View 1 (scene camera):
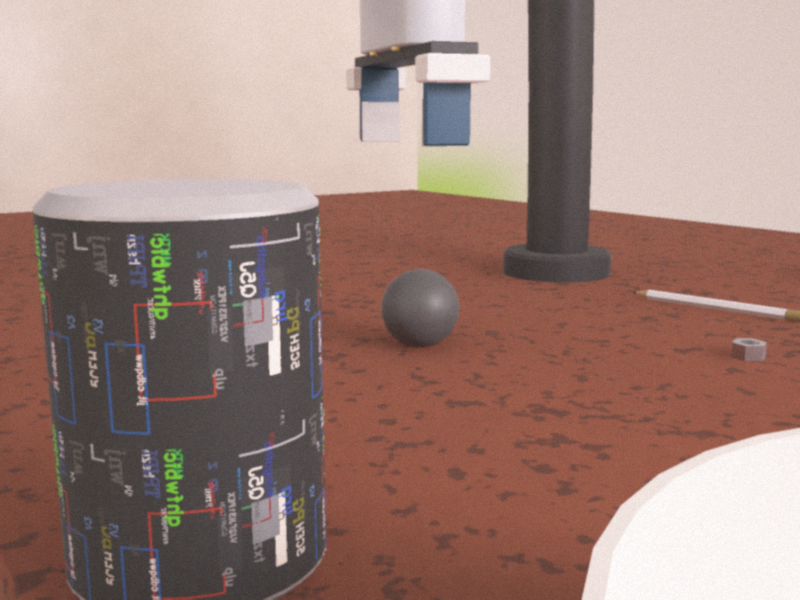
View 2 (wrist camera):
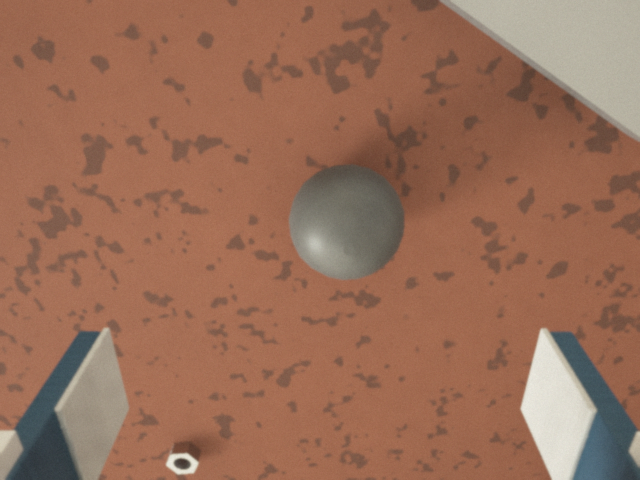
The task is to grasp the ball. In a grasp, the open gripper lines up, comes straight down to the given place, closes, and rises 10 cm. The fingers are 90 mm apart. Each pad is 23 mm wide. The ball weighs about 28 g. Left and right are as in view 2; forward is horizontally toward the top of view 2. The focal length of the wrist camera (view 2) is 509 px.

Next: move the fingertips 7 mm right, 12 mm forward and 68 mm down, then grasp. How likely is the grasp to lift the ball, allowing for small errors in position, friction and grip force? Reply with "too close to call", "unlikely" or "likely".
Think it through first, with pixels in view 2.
Open fingertips: [208, 195] and [484, 195]
Their height above the table: 47 mm
Way in: clear.
Between the pads: nothing. They close 5 mm short of it.
Answer: unlikely
